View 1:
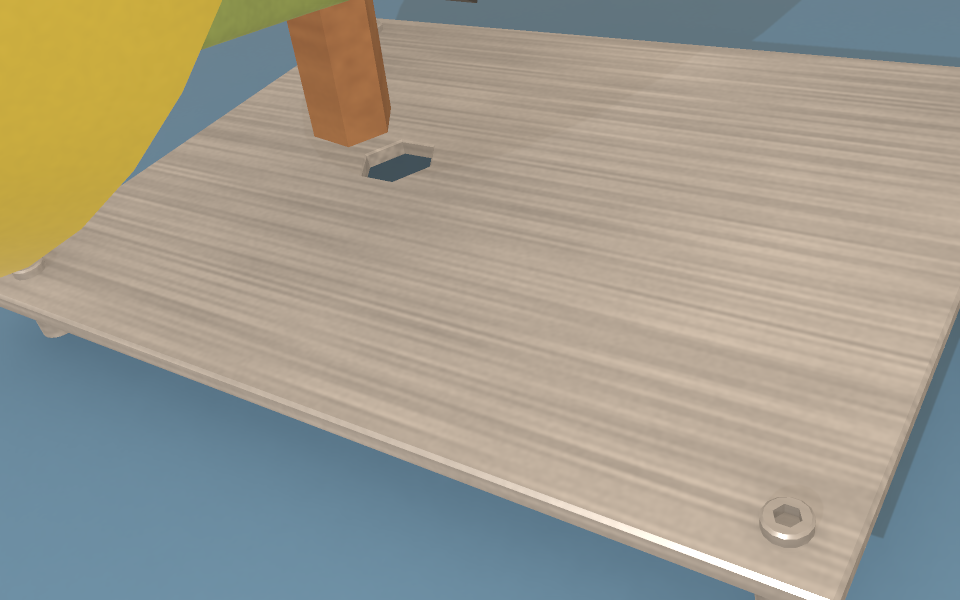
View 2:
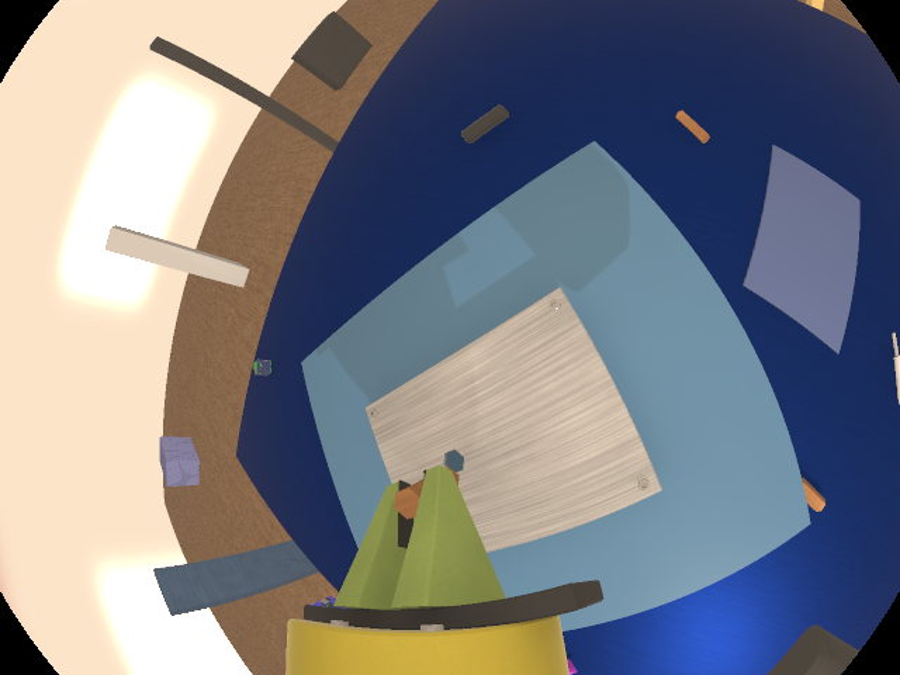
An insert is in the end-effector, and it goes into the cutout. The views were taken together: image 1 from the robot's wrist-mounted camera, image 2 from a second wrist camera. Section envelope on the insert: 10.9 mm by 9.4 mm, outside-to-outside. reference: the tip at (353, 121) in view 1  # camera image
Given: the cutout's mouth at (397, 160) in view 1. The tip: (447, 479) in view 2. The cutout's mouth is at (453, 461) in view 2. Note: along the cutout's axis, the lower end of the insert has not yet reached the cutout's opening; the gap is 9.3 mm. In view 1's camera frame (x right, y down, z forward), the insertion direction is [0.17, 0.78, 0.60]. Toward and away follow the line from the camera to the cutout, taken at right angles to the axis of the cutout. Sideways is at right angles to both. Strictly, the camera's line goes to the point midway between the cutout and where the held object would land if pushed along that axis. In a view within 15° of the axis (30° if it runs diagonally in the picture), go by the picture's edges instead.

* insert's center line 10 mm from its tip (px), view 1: (339, 53)
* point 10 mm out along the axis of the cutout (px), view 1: (380, 94)
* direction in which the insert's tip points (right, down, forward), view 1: [0.08, 0.70, 0.71]
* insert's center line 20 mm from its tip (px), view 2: (426, 492)
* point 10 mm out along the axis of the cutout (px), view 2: (440, 466)
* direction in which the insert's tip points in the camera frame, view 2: [0.36, 0.17, 0.92]
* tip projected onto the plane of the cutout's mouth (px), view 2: (458, 474)
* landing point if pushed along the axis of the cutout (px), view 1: (370, 183)
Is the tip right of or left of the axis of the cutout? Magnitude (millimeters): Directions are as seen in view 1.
4.3 mm left
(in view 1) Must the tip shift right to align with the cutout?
yes
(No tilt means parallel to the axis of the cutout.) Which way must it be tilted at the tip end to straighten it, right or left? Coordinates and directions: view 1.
right
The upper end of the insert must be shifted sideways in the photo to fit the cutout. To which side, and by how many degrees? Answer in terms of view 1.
Left, 4°
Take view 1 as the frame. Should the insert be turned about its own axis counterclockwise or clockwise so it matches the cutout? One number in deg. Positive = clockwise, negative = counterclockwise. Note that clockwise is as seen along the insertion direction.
1
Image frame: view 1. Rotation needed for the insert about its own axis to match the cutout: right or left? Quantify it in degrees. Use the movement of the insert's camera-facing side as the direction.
1 degree left
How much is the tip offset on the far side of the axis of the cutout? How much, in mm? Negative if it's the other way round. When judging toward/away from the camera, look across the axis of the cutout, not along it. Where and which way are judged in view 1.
-4.4
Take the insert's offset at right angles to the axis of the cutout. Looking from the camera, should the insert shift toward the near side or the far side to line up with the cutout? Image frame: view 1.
Far side
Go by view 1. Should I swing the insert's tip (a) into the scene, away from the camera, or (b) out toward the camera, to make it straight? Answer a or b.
b
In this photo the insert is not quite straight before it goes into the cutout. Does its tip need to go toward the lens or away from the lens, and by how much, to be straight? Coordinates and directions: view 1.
Toward the lens, 9°
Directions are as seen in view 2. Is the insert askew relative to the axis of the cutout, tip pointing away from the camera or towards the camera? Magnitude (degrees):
9 degrees away
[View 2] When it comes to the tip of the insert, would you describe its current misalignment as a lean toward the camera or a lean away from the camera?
Away
